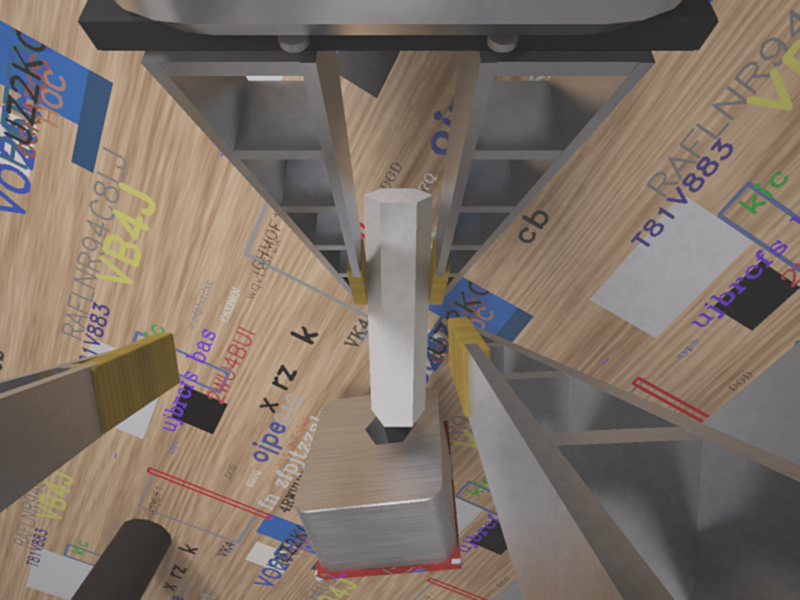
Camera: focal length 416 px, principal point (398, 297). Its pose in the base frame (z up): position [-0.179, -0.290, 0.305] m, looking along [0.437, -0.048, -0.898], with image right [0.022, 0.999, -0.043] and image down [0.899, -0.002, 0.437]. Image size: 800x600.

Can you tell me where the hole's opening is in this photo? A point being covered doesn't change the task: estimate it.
(390, 426)
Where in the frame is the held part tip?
(398, 409)
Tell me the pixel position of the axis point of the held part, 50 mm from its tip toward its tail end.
(398, 328)
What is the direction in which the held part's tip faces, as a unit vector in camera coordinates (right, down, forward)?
[0.00, 0.89, 0.45]
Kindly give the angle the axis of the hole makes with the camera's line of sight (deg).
49°
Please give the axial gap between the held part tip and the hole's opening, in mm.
13.2 mm
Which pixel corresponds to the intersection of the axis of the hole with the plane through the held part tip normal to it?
(385, 407)
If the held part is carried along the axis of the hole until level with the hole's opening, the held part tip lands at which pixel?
(403, 428)
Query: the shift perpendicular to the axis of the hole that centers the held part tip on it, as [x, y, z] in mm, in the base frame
[1.3, -7.0, -2.7]
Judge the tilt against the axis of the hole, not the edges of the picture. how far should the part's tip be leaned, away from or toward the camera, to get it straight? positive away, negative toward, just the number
-4°
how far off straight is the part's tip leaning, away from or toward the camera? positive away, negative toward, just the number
+4°
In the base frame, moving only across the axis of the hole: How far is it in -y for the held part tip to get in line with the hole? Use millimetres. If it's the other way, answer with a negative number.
7.0
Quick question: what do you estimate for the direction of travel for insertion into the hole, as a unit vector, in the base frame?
[0.98, 0.18, 0.00]
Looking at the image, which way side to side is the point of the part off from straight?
Left
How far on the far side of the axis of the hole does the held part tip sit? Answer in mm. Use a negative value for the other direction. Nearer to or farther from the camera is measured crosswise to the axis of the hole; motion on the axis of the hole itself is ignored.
-4.3
